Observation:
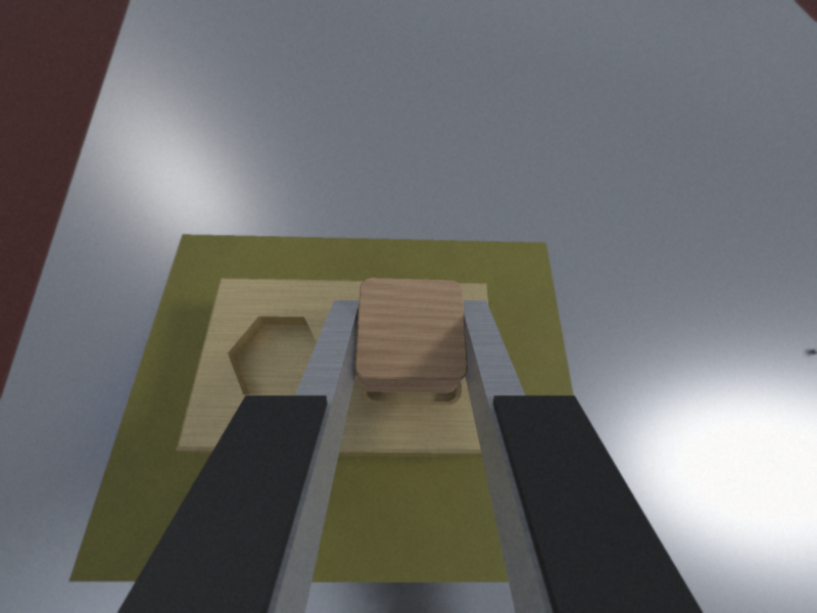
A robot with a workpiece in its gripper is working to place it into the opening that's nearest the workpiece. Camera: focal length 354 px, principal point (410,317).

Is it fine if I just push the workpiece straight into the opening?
No. Shift the workpiece 2 mm right. Then guide it straight in.
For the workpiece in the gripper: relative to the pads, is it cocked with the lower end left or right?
Left
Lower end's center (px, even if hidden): (408,345)
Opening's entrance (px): (412,355)
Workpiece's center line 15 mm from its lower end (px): (410,332)
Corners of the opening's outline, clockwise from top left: (370,315), (454,316), (458,401), (365,399)
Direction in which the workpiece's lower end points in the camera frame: [-0.06, 0.40, 0.91]
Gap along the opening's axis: 13 mm
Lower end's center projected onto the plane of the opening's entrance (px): (407,355)
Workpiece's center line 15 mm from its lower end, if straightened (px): (409,332)
